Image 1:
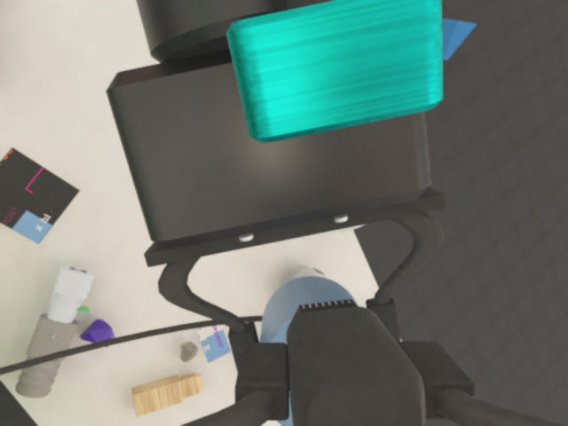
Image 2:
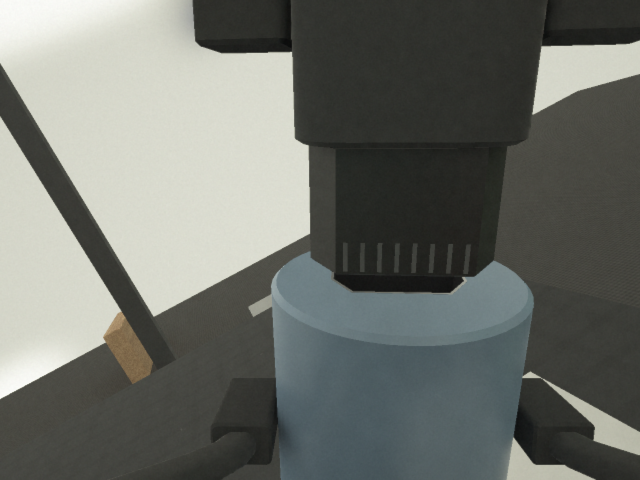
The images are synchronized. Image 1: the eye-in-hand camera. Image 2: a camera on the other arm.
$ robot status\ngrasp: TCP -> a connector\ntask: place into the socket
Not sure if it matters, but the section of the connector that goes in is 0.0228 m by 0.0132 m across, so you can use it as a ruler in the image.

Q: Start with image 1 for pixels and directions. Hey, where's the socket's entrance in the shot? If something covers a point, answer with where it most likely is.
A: [324, 375]

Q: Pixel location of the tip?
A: [327, 322]

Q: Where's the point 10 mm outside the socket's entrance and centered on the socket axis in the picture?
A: [327, 390]

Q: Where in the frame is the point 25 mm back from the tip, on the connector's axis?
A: [340, 357]

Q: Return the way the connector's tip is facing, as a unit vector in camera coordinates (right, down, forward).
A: [-0.02, -0.10, 0.99]

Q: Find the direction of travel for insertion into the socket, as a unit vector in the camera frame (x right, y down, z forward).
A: [-0.02, -0.10, 0.99]

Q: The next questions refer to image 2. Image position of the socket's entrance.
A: [397, 277]

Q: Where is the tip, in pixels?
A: [399, 257]

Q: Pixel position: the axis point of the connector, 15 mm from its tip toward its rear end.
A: [405, 137]

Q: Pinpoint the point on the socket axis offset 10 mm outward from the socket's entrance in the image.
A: [399, 224]

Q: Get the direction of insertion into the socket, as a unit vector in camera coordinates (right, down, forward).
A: [0.01, 0.95, 0.33]

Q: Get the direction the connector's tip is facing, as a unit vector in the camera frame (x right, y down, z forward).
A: [0.01, 0.95, 0.33]

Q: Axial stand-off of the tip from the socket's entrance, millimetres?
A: 12.0 mm

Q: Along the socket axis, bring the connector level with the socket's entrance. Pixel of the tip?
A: [395, 339]

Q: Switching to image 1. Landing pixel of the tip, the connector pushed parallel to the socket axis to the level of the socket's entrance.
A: [323, 310]

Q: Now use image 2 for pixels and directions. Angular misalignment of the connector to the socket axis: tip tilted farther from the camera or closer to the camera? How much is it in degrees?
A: 0°

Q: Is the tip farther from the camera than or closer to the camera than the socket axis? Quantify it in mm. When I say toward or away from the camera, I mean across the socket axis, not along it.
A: 23.1 mm closer

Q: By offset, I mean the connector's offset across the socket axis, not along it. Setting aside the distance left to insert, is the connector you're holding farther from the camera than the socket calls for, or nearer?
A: Nearer

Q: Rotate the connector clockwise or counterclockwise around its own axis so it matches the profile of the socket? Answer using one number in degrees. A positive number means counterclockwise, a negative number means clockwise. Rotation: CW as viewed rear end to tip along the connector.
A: 1
